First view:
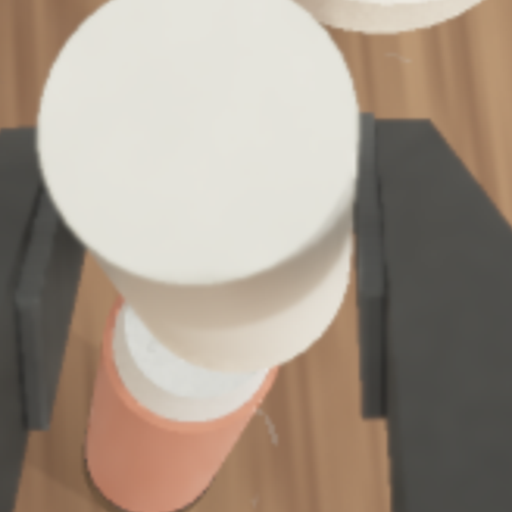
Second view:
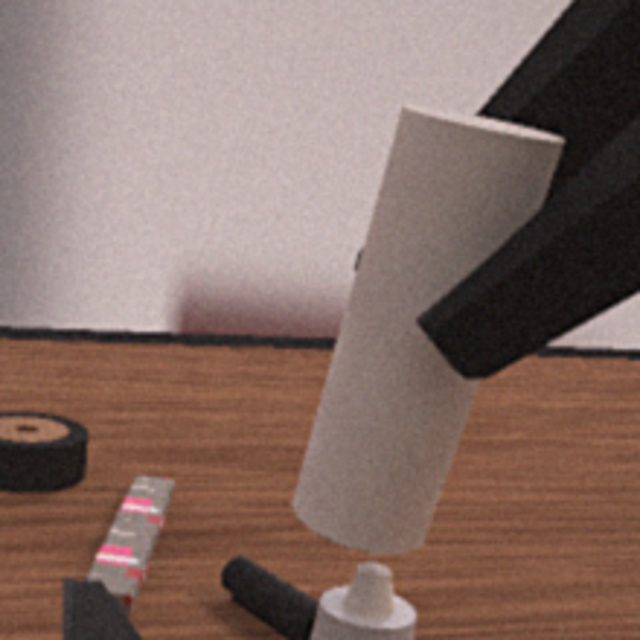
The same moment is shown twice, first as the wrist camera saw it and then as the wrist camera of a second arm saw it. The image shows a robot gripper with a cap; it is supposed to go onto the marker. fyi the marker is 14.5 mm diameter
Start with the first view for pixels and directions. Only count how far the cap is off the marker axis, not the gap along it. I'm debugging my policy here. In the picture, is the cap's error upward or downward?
Upward

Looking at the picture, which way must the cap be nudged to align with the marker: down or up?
Down

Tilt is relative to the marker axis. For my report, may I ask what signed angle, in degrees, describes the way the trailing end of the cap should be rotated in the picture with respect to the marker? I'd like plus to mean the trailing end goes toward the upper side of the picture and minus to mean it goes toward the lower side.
+5°

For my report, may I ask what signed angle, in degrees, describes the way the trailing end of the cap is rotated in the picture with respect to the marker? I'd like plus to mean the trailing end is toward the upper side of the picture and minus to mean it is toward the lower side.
-5°

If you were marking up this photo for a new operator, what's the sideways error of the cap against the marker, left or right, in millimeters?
Right, 2.0 mm

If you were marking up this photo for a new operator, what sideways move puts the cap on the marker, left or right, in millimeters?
Left, 2.0 mm

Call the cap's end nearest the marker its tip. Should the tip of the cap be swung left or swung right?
It should be swung left.

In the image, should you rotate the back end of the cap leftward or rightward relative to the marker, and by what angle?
Rightward, 8°

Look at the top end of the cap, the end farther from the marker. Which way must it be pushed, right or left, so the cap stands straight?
Right
